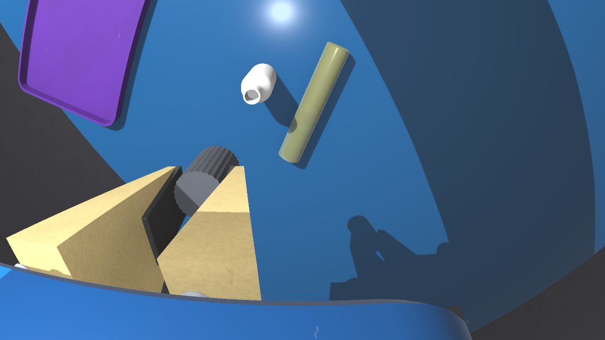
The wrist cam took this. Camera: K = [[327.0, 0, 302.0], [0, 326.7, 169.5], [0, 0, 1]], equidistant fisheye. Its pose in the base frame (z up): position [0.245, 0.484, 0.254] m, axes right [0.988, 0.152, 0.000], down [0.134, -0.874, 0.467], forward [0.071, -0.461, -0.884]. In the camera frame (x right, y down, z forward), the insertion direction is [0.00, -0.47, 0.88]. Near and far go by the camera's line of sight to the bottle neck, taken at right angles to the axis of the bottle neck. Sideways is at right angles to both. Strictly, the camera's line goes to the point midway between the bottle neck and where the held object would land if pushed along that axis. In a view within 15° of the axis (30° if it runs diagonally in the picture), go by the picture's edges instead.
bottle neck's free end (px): (251, 96)
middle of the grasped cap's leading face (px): (217, 167)
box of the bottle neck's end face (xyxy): [243, 87, 260, 104]
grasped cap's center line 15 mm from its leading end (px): (207, 184)
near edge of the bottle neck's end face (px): (255, 89)
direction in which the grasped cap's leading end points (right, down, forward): [0.00, -0.38, 0.92]
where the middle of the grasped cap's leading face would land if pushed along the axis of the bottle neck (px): (251, 101)
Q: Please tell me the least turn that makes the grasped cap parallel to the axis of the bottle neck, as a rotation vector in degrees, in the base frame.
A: [5, 1, 0]
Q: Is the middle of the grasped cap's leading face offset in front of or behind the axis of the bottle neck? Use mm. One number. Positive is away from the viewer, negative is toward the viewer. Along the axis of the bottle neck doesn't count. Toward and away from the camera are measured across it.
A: 2.8
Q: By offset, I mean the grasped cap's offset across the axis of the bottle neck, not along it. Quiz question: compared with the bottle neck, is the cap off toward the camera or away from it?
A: Away from it
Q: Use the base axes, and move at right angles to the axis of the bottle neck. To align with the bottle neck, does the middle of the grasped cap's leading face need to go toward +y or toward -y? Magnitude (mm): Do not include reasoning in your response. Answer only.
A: 3.1 mm +y
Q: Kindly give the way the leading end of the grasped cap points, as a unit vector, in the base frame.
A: [0.01, -0.09, -1.00]
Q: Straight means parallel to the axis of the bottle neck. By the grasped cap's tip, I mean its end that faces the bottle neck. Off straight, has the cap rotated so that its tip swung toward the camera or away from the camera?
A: Away from the camera
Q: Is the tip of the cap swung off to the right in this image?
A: Yes.
